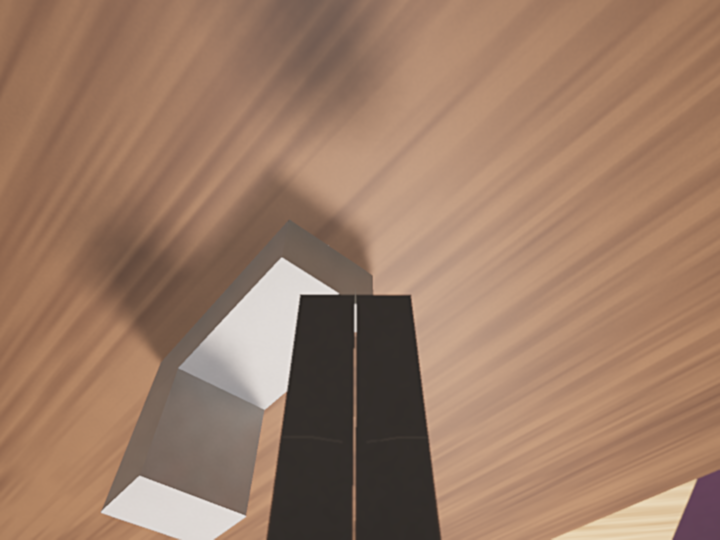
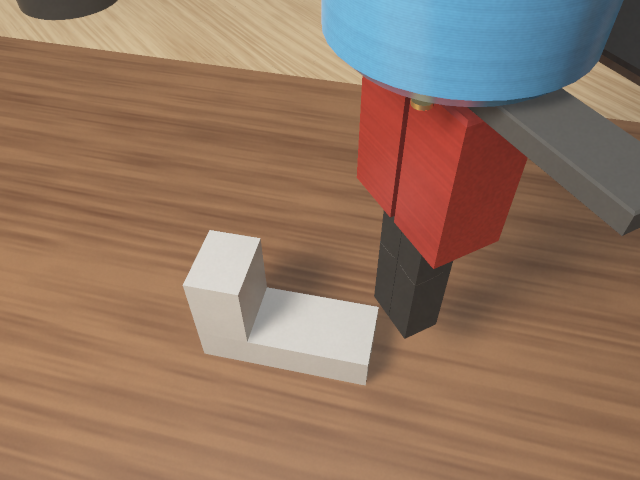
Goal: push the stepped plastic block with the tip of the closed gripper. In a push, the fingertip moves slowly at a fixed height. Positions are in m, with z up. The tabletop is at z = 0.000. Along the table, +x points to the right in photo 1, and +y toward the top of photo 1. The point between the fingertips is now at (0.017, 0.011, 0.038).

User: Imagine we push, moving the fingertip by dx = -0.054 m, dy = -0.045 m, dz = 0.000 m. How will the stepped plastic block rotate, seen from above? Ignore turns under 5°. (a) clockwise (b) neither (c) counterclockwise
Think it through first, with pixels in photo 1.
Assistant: The push goes from (355, 319) to (150, 445).
In photo 1, it goes mostly left.
The center of mass is at (231, 382). Projected to the push's height, it's at (217, 442).
The push's line passes above the center of mass.
Pushing left, above the center of mass, turns it counterclockwise.
Answer: c
